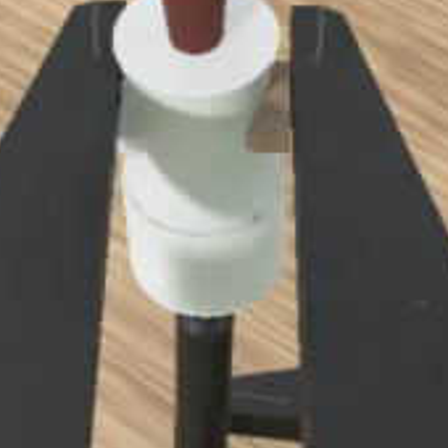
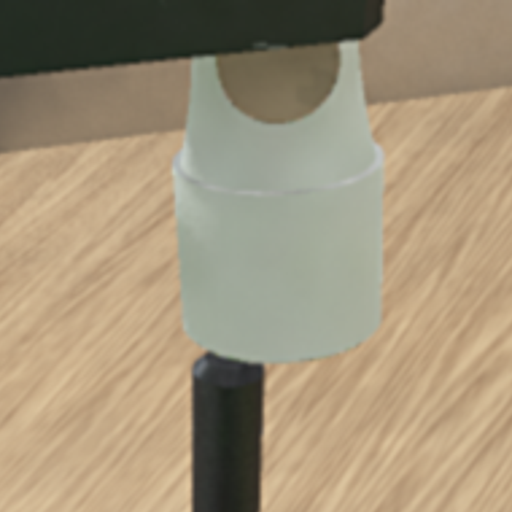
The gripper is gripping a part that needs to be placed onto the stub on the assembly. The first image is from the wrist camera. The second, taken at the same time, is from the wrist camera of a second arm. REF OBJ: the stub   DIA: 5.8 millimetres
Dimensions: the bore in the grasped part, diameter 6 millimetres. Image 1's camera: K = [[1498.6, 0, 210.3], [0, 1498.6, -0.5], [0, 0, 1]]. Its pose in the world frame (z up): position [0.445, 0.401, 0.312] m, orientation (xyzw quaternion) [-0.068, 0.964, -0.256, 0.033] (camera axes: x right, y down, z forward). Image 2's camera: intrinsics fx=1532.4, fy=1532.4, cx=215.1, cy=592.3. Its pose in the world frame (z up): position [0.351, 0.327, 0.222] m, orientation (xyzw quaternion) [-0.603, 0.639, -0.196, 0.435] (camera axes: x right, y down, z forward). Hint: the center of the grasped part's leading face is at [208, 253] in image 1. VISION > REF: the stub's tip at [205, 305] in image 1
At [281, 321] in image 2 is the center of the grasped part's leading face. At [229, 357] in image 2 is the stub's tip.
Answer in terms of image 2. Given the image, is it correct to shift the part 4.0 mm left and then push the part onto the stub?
Not yet. Swing the part's rear end 3 degrees right and 3 degrees to the near side, pivoting on its leading end. Then make that move, and slide it straight on.
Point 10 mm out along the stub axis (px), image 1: [207, 239]
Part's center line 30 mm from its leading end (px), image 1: [196, 39]
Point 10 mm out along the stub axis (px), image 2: [231, 236]
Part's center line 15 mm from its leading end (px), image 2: [277, 126]
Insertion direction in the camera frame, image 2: [-0.01, 0.80, 0.60]
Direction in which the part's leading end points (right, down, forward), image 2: [0.05, 0.83, 0.56]
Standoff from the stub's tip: 3.2 mm
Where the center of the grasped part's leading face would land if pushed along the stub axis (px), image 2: [280, 358]
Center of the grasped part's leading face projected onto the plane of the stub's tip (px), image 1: [207, 273]
